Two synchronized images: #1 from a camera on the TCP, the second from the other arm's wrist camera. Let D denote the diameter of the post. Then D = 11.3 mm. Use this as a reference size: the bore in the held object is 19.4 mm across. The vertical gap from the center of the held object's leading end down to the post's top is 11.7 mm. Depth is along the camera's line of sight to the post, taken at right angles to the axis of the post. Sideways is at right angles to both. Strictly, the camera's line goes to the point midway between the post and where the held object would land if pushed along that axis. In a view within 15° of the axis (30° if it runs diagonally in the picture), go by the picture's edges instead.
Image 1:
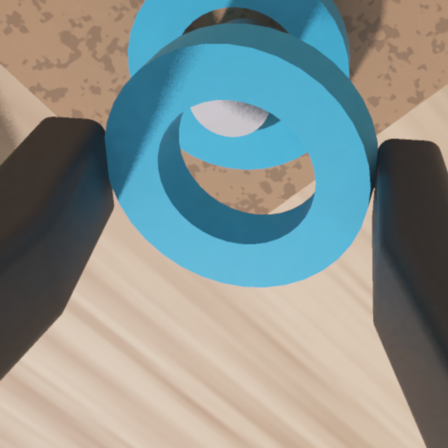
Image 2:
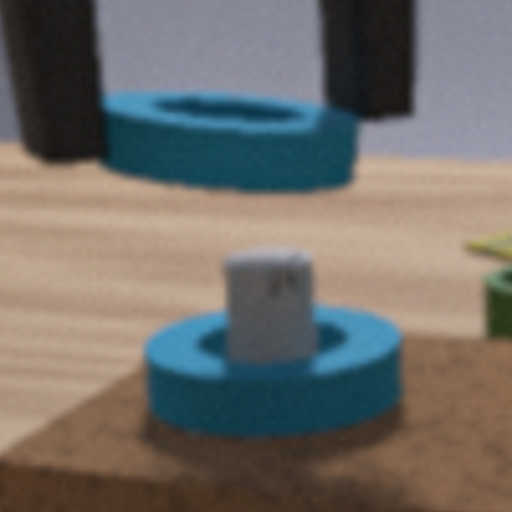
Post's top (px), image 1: (229, 99)
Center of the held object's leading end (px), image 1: (252, 148)
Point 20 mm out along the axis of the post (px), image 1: (205, 165)
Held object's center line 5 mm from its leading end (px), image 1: (242, 166)
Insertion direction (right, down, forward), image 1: [-0.02, -0.53, 0.85]
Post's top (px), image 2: (268, 259)
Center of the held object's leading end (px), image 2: (224, 170)
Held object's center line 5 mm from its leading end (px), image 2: (227, 131)
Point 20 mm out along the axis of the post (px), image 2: (259, 102)
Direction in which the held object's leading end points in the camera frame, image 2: [-0.08, 0.97, 0.23]
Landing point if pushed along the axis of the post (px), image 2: (229, 261)
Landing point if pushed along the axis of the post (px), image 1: (262, 111)
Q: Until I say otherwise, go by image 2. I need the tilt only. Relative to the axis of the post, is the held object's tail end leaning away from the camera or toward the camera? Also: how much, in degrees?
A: Away, 3°
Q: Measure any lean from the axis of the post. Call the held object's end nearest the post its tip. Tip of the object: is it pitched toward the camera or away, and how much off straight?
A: Toward, 3°
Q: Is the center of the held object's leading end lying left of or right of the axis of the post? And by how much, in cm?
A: Left, 0.48 cm
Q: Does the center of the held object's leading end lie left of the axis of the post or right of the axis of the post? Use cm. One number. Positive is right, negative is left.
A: -0.48
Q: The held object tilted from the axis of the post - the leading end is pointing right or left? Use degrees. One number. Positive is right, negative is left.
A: -8
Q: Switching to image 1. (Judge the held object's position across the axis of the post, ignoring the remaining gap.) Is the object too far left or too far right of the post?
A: right
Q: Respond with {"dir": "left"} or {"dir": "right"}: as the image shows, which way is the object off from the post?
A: {"dir": "right"}
